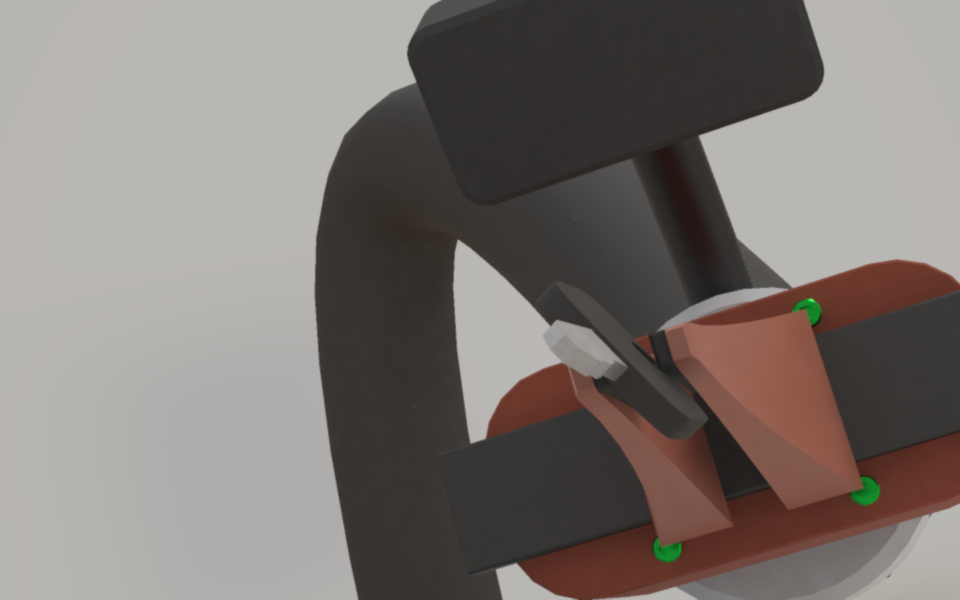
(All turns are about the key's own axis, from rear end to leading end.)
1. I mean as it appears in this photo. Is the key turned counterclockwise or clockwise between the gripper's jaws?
counterclockwise

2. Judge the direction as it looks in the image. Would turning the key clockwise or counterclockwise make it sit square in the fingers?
clockwise

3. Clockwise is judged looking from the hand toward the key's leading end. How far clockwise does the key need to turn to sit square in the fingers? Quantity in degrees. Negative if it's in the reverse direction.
-27
